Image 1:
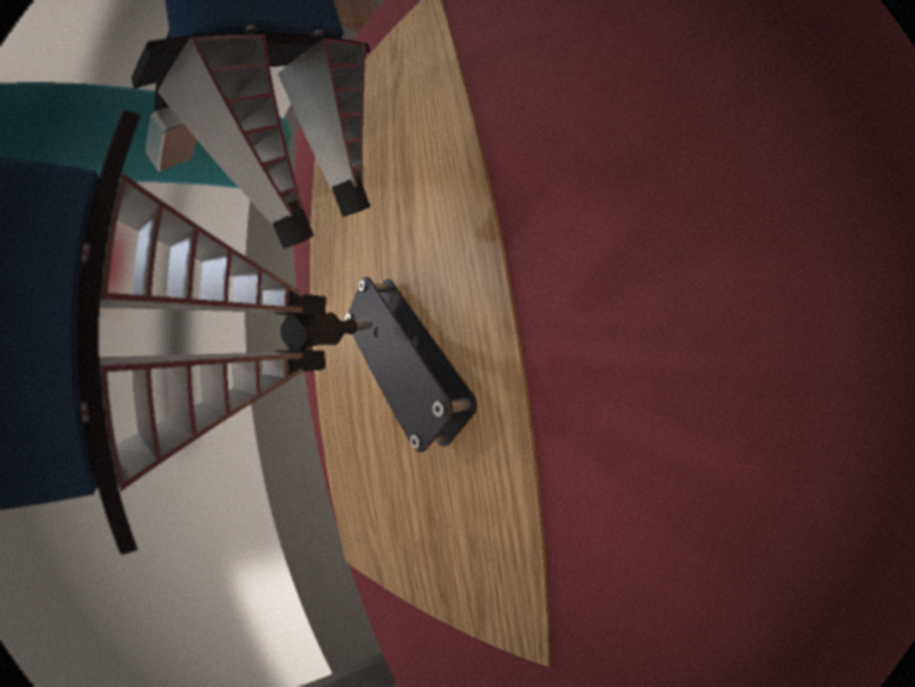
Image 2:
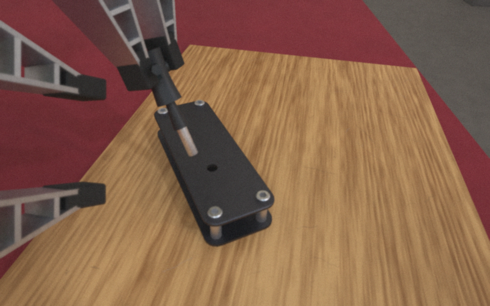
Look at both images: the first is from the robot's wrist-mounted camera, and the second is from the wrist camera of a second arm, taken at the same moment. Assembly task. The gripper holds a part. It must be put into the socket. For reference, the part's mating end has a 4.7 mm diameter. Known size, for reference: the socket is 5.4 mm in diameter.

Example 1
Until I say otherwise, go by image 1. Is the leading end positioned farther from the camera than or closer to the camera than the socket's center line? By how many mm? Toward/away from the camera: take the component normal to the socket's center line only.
Closer, 8 mm

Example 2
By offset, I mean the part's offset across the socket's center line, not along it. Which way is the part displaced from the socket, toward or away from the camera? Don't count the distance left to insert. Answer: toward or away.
toward

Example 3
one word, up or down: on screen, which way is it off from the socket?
up

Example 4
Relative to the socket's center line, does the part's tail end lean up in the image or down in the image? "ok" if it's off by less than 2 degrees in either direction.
Down

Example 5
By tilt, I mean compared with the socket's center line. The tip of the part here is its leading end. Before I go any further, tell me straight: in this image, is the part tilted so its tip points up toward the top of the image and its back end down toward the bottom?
Yes

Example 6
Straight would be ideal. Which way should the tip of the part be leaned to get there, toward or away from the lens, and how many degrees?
Toward the lens, 26°

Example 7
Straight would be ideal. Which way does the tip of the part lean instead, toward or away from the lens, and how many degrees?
Away from the lens, 26°
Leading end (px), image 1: x=369, y=324
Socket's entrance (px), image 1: x=376, y=332
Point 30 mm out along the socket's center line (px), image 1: x=321, y=330
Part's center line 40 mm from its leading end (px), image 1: x=310, y=331
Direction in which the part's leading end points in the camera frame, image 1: [0.33, -0.11, 0.94]
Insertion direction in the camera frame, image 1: [0.71, 0.00, 0.71]
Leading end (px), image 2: x=193, y=154
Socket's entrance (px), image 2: x=212, y=167
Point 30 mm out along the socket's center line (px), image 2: x=209, y=116
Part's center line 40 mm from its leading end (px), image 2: x=156, y=72
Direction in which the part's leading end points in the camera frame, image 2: [0.33, 0.86, 0.38]
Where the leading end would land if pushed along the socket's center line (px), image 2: x=194, y=167
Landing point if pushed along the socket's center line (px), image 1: x=385, y=325

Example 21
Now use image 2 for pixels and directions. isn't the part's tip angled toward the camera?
yes

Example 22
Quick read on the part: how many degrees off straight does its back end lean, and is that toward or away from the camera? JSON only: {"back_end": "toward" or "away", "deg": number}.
{"back_end": "away", "deg": 20}
